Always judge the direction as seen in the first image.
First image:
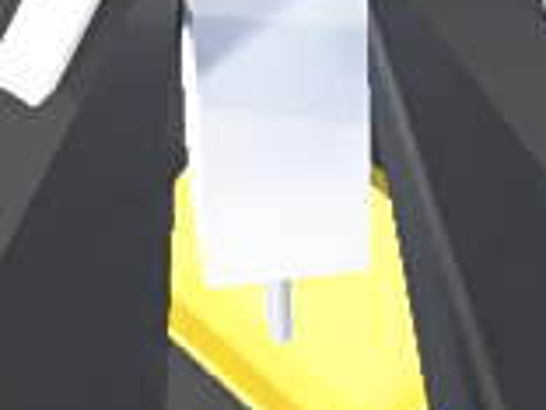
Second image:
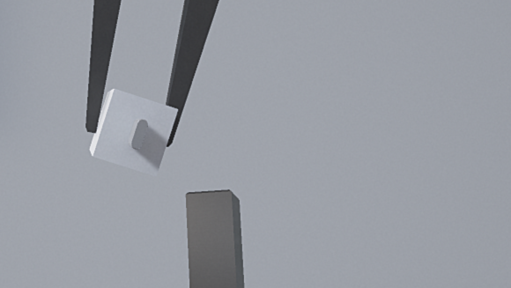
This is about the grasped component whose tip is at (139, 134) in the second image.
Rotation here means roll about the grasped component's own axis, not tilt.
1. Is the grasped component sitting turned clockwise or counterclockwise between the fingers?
counterclockwise
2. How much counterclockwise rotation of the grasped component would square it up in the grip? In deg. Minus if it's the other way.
-7
